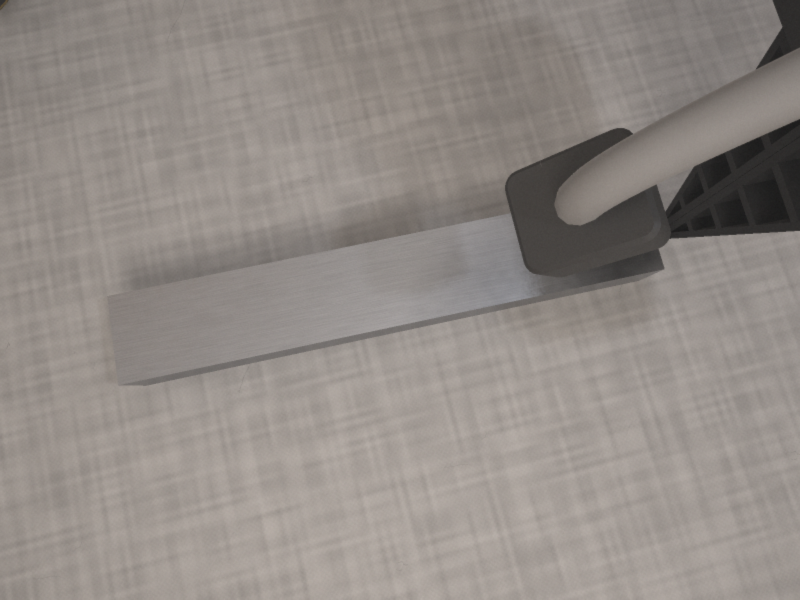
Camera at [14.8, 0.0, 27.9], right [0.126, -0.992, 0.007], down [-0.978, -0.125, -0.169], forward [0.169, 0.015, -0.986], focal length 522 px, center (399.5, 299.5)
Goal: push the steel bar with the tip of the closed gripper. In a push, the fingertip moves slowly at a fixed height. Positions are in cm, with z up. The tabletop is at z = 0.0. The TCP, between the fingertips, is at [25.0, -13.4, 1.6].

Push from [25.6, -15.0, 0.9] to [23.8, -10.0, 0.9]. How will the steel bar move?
It slides along with almost no turn.
